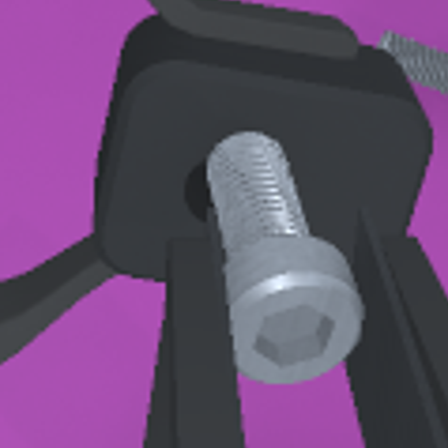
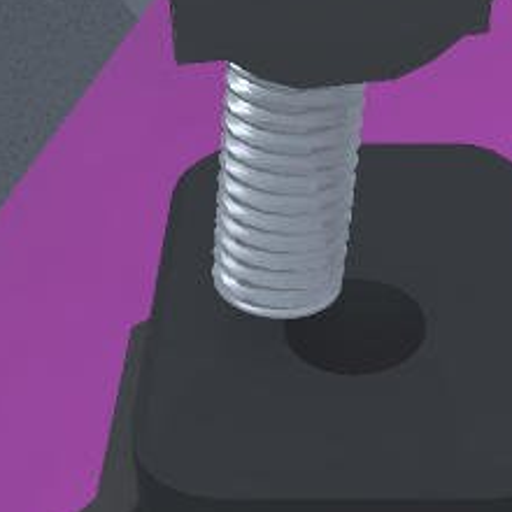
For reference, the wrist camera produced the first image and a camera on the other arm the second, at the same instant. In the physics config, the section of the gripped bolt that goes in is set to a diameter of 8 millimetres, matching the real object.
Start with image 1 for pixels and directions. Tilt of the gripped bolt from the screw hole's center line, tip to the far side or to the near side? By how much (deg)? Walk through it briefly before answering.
If it were straight, the gripped bolt would be seen about 26° from end-on
It's seen about 34° from end-on
Its back end leans 34 - 26 = 8° to the far side, so its tip points to the near side
Final answer: 8° to the near side
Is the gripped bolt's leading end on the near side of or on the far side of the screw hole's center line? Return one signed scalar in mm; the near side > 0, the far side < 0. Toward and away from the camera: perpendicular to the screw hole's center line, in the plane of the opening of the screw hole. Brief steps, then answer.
Image 1: tip at (245, 163), screw hole at (226, 190)
Image 2: tip at (277, 282), screw hole at (354, 324)
Let g be the gap along the axis, d the offset away from image 1's camera, and s the offset to the right in image 1
s ≈ 2.3 mm
In image 1 it looks -2.4 mm out along the axis: 0.46 g + 0.89 d - 0.02 s = -2.4
In image 2 it looks 2.5 mm out along the axis: 0.74 g + 0.25 d + 0.63 s = 2.5
Solving: g = 2.8 mm, d = -4.1 mm
Final answer: +4.1
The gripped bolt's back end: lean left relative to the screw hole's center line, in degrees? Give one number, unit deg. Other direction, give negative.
-3
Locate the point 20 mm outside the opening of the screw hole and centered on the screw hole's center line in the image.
(240, 290)
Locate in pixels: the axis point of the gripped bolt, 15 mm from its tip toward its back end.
(270, 252)
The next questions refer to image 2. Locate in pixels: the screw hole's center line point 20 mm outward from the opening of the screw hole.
(353, 40)
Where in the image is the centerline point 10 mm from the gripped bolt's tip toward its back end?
(290, 137)
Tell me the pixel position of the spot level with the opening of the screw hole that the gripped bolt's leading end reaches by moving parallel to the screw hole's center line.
(279, 317)
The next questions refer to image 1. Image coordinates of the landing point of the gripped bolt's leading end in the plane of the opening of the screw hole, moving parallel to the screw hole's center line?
(243, 151)
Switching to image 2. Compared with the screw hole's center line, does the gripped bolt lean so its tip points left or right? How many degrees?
6° left
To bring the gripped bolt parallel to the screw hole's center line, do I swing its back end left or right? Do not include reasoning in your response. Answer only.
Left
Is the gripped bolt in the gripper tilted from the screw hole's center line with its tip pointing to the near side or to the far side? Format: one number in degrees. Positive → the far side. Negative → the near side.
-6
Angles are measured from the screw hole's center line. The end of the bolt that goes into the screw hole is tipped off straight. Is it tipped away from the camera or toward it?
toward
